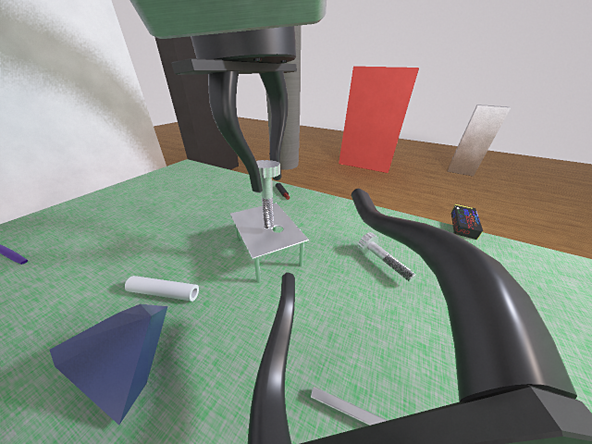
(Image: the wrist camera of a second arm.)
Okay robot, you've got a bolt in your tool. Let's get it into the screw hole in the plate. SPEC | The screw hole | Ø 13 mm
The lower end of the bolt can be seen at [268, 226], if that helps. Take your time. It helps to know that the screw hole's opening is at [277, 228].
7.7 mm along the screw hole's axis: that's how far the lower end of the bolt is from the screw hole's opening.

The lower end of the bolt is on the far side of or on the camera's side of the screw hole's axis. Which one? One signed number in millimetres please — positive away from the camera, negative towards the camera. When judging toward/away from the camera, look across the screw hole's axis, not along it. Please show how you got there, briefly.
Tip at [268, 226], screw hole at [277, 228]
Gap along the axis ≈ 7.7 mm
Pushed straight in, it lands at [269, 231]
Its miss has a component of 2.7 px towards the camera
Scale that way ≈ 0.52 px/mm
Offset = 2.7 / 0.52 = 5.2 mm
Final answer: -5.2
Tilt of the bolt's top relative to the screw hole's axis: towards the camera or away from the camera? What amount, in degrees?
away, 5°
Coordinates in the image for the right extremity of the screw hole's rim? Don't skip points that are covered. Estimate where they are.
[283, 228]
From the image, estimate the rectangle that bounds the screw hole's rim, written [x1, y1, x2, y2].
[272, 225, 283, 232]
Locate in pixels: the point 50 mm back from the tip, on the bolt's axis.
[266, 184]
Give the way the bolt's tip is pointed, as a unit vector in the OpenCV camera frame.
[-0.02, 0.86, 0.51]
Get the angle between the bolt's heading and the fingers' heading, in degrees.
6°
